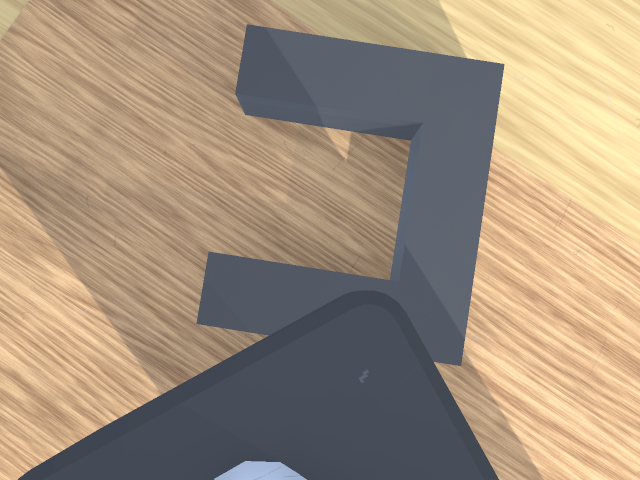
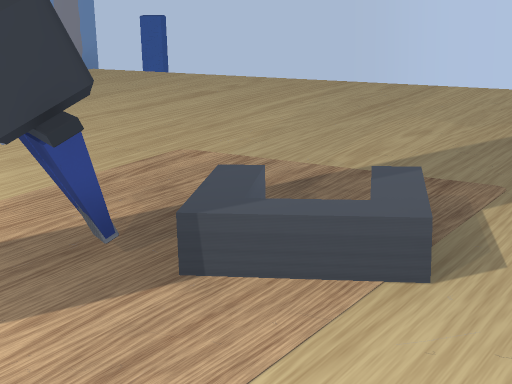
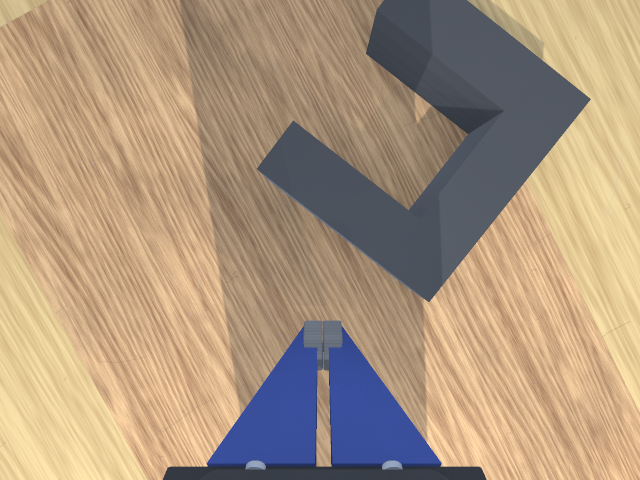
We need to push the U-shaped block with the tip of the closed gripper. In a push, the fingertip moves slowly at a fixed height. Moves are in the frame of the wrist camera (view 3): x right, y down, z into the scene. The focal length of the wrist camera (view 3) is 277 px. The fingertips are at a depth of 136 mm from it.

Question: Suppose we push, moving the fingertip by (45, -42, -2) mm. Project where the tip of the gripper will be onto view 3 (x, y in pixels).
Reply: (415, 240)

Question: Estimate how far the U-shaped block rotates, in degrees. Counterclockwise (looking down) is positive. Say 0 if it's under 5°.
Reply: 13
